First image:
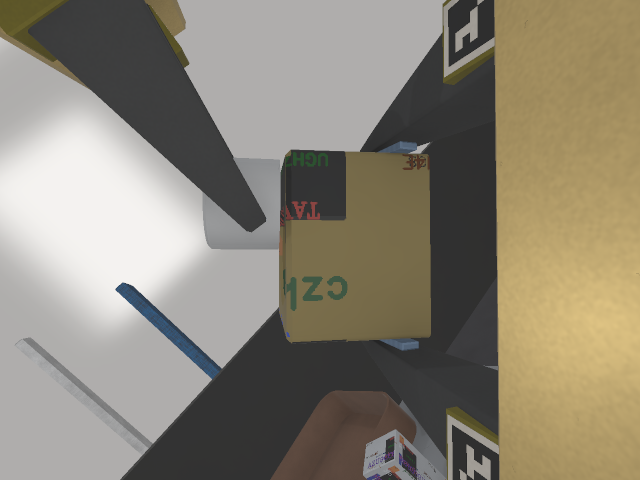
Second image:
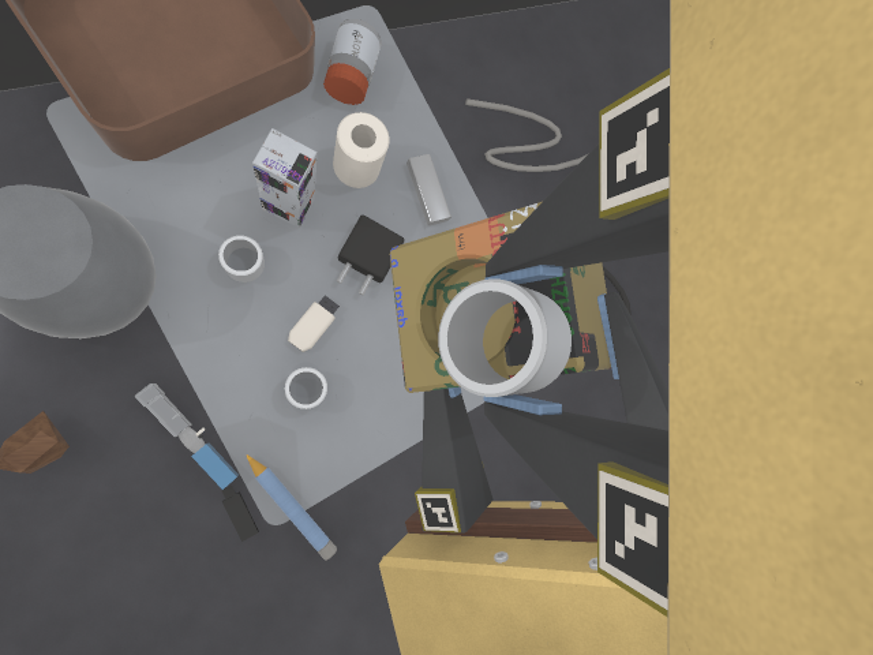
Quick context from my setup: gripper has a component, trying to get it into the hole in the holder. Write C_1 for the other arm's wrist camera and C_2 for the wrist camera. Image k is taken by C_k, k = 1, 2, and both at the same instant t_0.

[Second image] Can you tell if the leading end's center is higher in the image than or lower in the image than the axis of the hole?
Lower
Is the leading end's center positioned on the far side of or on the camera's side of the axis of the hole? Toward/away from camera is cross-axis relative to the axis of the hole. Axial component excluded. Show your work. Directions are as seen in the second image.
The second image: leading end at [520, 341], hole at [463, 311]
The first image: leading end at [278, 205], hole at [282, 257]
Let g be the gap along the axis, d the offset away from the second image's camera, and s the offset downward in the second image
s ≈ 6.9 mm
In the second image it looks -17.4 mm out along the axis: 0.47 g + 0.88 d - 0.04 s = -17.4
In the first image it looks 1.0 mm out along the axis: 1.0 g + 0.02 d - 0.05 s = 1.0
Solving: g = 1.8 mm, d = -20.4 mm
Final answer: Camera's side
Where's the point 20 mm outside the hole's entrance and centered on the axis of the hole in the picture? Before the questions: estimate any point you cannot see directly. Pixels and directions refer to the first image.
[226, 257]
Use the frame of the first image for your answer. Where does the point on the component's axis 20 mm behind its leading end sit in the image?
[217, 203]
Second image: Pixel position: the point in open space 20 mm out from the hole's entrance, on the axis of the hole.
[430, 306]
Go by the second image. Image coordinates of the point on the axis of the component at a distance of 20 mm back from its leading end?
[492, 338]
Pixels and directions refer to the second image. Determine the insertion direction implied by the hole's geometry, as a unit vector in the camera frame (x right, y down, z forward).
[0.52, 0.03, 0.86]
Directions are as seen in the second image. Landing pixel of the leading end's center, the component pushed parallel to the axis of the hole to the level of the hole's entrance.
[522, 341]
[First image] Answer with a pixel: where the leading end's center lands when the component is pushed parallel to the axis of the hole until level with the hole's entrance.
[283, 205]
